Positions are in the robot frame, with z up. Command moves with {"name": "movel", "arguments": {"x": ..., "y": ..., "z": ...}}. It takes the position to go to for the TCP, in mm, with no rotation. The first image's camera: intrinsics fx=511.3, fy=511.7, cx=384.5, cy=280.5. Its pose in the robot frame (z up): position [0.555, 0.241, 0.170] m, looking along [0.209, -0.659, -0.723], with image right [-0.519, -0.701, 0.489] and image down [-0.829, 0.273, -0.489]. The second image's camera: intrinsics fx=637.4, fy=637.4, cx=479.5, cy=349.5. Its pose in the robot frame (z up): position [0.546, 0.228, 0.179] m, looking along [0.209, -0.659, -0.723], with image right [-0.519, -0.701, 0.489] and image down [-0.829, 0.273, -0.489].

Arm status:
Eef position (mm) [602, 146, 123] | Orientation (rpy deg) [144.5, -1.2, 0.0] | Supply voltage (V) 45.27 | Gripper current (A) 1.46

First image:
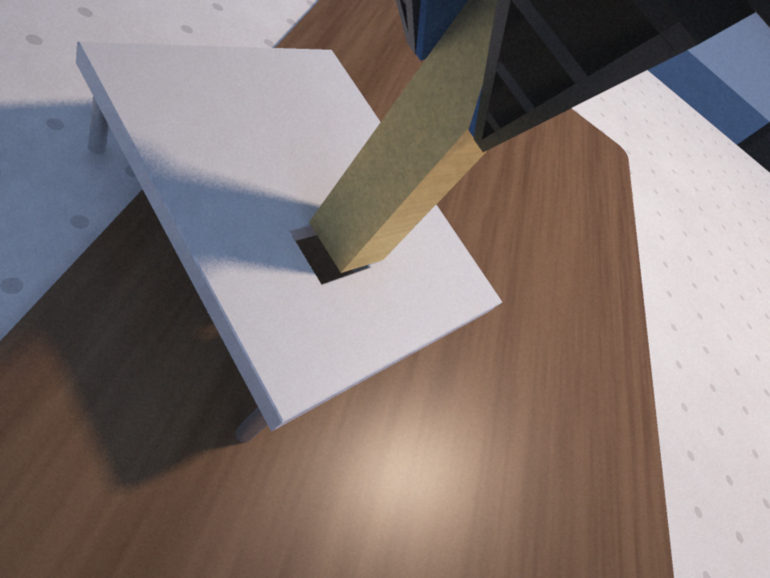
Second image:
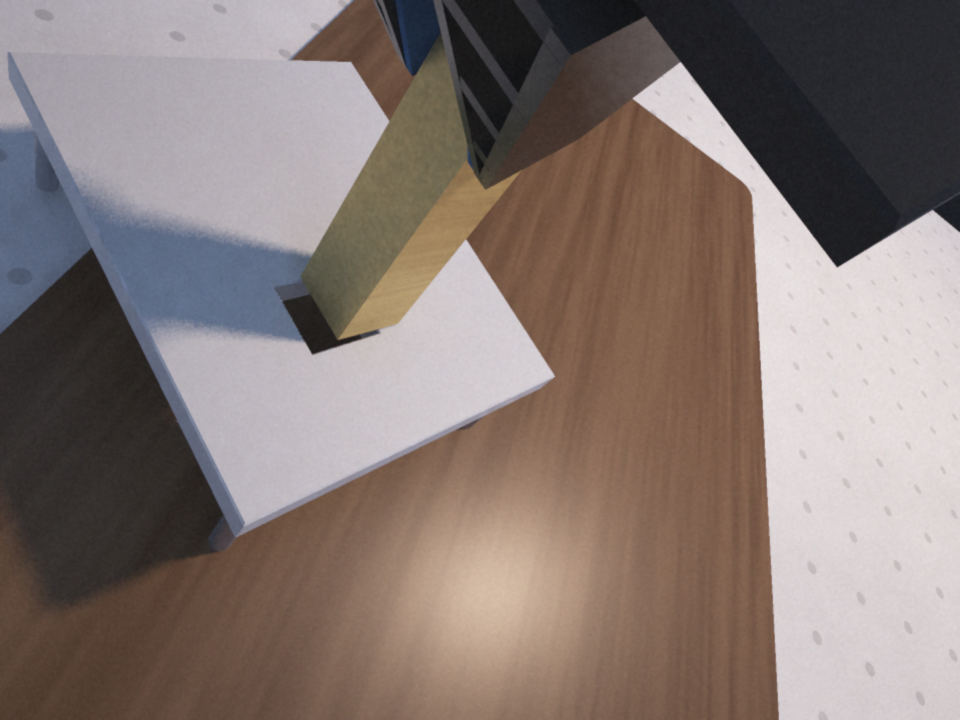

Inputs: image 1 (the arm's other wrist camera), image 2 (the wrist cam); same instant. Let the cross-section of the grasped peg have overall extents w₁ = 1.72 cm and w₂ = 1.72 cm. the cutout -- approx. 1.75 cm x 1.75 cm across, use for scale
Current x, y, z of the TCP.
[602, 146, 123]
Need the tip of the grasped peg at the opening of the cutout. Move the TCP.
{"name": "movel", "arguments": {"x": 602, "y": 152, "z": 122}}
